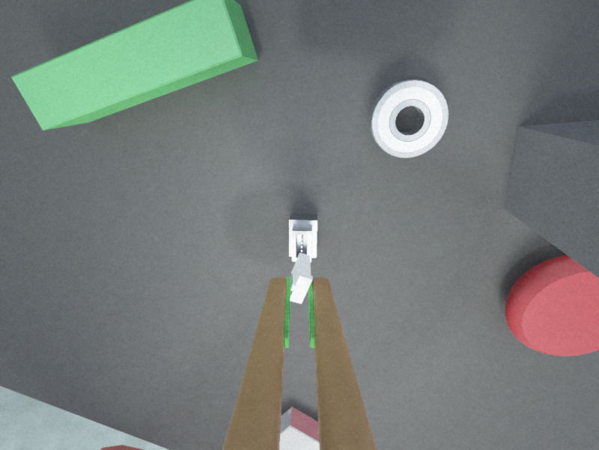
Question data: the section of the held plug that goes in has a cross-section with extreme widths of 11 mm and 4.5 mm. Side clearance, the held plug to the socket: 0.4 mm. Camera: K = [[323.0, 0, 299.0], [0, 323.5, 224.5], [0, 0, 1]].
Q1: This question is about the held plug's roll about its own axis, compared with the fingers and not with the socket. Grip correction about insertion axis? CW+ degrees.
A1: -19°
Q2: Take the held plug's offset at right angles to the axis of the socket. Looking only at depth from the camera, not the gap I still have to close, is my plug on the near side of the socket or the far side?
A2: It's on the far side.
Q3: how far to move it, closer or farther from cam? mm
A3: closer, 2.1 mm
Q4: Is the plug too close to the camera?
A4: No.
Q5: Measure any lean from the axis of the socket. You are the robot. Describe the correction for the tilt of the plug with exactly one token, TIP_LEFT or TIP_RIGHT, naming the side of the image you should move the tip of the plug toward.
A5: TIP_RIGHT
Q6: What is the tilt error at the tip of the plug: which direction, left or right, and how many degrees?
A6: Left, 6°
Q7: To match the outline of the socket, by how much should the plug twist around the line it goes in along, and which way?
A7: Anticlockwise, 19°.
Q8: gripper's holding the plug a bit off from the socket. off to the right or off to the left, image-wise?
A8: to the right
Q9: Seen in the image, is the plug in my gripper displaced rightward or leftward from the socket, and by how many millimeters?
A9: Rightward, 0.7 mm
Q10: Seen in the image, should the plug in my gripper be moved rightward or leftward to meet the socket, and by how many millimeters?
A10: Leftward, 0.7 mm
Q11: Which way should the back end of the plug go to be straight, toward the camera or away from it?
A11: Toward the camera, by 5°.
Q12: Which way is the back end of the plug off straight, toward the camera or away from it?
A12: Away from the camera, by 5°.
